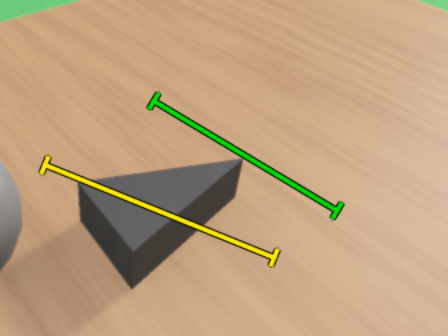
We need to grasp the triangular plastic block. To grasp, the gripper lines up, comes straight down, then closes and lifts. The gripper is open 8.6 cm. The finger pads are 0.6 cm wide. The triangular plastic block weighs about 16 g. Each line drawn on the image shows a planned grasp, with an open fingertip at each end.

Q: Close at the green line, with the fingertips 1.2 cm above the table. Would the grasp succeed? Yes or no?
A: No
